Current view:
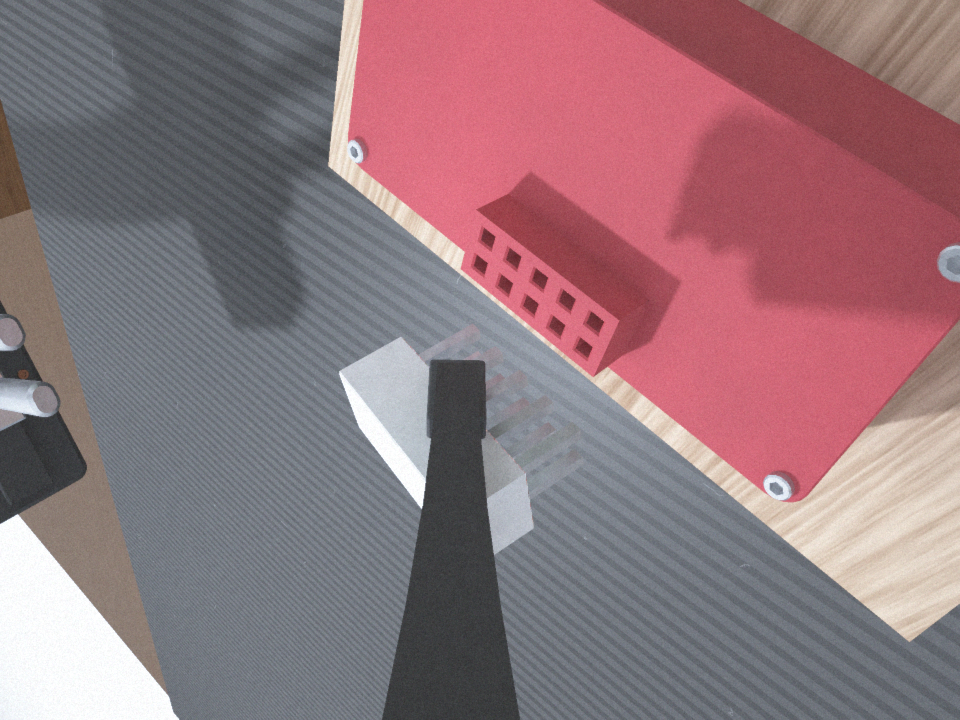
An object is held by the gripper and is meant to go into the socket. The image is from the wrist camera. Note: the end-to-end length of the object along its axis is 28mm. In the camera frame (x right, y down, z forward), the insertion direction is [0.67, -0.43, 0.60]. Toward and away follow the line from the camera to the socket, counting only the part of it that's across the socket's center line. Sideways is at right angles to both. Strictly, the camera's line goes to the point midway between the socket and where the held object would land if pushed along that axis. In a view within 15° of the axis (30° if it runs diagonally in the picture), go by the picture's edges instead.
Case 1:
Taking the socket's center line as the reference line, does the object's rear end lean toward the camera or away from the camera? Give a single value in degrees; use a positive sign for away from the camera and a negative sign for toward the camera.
19
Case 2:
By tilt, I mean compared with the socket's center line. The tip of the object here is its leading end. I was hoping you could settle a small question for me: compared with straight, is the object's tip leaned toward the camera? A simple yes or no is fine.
Yes
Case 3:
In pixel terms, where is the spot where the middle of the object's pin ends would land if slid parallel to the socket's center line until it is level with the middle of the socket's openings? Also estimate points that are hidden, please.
(609, 332)
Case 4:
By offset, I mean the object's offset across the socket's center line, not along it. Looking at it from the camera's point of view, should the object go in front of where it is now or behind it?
behind
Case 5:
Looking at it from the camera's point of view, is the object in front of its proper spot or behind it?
front
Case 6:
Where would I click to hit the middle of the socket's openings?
(534, 292)
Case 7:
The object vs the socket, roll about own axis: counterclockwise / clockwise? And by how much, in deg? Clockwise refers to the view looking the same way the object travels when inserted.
Counterclockwise, 12 degrees
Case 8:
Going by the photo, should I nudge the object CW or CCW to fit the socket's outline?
Nudge it 12° CW.
